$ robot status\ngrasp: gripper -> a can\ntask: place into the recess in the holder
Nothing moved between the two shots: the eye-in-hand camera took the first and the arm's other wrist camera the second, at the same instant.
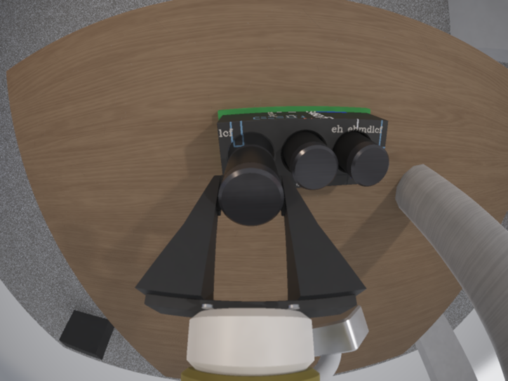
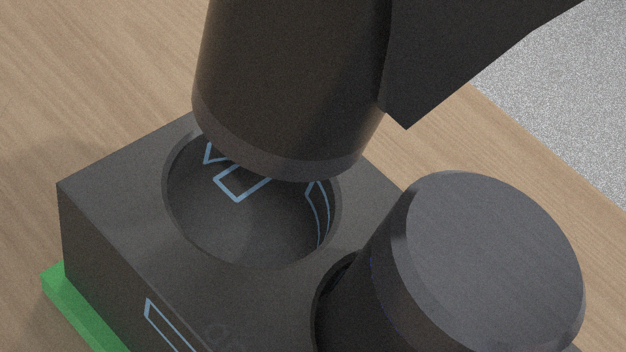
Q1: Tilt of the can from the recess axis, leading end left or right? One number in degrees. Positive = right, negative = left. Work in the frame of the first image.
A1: 1
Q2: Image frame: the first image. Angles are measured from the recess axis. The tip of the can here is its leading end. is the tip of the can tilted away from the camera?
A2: yes
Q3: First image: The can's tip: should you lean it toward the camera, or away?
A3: toward
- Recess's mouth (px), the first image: [251, 156]
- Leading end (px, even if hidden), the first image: [251, 166]
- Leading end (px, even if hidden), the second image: [280, 116]
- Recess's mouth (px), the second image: [255, 187]
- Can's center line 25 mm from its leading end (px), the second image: [316, 20]
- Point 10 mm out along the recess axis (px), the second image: [264, 163]
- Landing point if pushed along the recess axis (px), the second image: [254, 187]
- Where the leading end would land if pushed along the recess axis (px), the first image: [250, 156]
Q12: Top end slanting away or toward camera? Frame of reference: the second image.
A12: away
